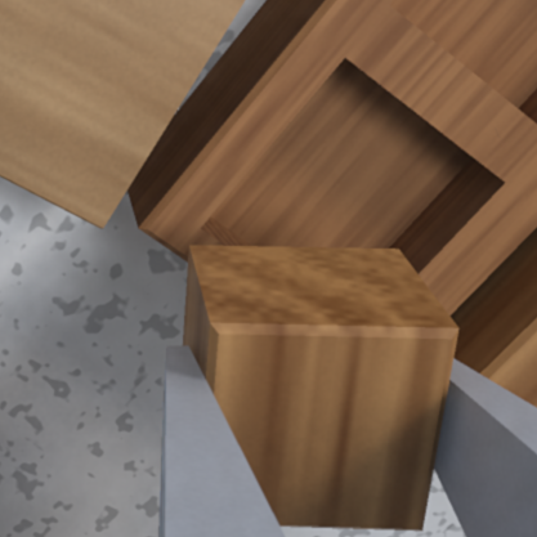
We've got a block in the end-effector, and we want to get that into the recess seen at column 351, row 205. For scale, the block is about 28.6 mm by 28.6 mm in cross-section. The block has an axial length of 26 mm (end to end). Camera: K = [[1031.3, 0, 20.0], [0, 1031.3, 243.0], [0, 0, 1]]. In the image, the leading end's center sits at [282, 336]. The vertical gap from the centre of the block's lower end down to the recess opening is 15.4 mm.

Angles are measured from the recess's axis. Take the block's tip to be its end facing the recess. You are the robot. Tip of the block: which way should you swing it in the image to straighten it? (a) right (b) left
b

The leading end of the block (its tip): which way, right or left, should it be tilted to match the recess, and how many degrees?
Left, 2.8°

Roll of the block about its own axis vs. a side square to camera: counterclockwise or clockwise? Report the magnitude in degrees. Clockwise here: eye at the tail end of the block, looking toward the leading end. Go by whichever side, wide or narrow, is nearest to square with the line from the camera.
Clockwise, 24.5 degrees

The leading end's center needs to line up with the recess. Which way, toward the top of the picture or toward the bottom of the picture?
Up

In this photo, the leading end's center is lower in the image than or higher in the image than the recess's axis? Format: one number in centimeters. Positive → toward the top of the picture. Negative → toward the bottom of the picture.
-1.43

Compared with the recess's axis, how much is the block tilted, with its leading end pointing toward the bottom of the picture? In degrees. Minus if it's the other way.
+0.3

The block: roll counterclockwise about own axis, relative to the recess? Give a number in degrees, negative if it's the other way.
+35.7

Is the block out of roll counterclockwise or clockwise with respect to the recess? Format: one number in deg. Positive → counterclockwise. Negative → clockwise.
+35.7

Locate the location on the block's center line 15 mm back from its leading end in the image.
[303, 389]

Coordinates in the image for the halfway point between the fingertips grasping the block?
[294, 368]

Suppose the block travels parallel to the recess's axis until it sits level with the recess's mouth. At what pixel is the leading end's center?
[259, 290]

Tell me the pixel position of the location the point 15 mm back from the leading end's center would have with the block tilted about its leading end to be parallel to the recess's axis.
[309, 389]
